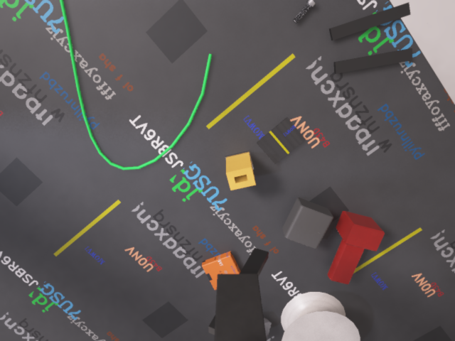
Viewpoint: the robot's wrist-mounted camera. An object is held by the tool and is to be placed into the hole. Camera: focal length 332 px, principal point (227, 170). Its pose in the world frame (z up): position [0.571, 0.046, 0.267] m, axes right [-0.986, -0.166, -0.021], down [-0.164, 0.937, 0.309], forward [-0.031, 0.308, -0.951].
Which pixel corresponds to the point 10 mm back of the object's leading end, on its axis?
(255, 263)
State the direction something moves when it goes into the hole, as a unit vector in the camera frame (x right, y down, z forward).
[0.00, -0.39, 0.92]
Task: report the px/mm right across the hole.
1.3
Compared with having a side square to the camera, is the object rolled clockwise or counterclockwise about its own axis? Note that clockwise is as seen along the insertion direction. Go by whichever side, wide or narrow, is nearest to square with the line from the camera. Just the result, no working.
counterclockwise
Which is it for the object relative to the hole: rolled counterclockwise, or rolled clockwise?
clockwise
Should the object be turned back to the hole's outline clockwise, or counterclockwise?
counterclockwise
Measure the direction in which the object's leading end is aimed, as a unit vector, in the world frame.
[-0.37, -0.23, -0.90]
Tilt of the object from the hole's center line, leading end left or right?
right
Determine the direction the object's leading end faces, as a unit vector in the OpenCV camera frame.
[0.42, -0.43, 0.80]
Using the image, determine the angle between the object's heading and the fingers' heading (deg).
26
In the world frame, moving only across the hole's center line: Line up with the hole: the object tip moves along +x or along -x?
+x
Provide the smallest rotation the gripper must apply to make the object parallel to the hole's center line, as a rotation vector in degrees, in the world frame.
[9, -24, 2]
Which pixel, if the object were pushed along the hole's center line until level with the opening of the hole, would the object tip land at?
(252, 196)
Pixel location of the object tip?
(261, 252)
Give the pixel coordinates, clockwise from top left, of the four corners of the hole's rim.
(233, 177), (246, 174), (247, 180), (235, 183)
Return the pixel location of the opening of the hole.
(240, 178)
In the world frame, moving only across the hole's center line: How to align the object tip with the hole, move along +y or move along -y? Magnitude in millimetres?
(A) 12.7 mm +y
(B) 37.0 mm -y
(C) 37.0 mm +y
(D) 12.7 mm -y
D
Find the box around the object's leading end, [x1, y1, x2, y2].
[254, 247, 268, 257]
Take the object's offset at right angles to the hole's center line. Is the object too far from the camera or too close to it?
Too far from the camera, by 15.6 mm.
